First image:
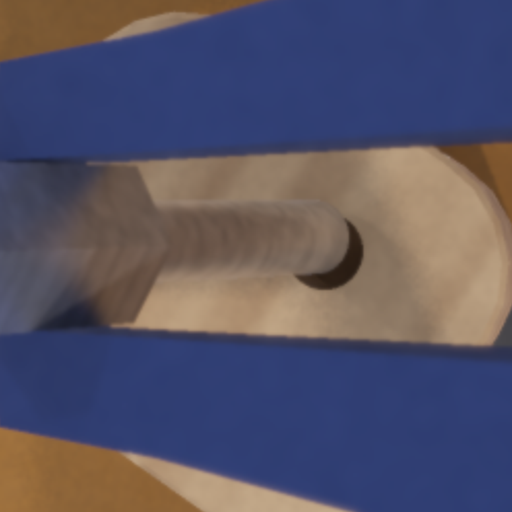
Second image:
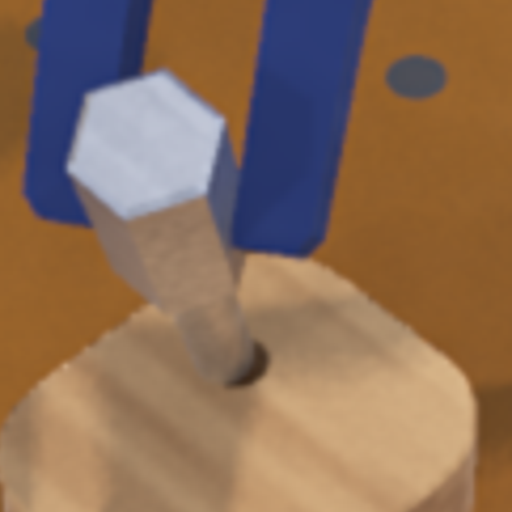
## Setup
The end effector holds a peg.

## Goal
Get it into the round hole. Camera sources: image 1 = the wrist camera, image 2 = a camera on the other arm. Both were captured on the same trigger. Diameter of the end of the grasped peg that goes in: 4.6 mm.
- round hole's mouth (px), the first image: (324, 251)
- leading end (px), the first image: (316, 237)
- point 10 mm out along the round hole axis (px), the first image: (299, 251)
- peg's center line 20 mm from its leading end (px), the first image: (131, 242)
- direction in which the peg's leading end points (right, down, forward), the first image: [0.60, -0.02, 0.80]
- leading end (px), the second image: (223, 354)
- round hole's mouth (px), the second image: (236, 361)
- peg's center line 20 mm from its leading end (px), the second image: (189, 262)
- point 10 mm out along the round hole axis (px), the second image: (230, 272)
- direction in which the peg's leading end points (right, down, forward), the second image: [0.10, 0.23, 0.97]
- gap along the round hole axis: 1.0 mm
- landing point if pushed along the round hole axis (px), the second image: (223, 363)
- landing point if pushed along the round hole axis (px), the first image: (319, 237)

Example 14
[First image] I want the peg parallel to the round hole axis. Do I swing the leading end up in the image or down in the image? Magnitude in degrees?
1° down

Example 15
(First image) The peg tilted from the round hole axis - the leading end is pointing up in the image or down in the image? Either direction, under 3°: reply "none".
none

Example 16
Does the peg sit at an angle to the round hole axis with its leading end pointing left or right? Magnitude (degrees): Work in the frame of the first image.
22° right

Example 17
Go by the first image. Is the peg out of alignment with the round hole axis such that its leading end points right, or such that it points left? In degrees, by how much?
22° right

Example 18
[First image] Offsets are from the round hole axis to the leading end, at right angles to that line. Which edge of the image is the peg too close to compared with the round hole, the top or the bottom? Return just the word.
top

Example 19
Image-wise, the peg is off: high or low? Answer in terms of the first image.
High

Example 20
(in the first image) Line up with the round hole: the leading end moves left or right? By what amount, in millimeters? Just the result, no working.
0.3 mm right

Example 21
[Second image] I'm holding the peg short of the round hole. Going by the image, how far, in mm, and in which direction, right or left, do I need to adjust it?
0.9 mm, right

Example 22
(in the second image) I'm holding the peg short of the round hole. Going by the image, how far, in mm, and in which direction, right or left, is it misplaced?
0.9 mm, left
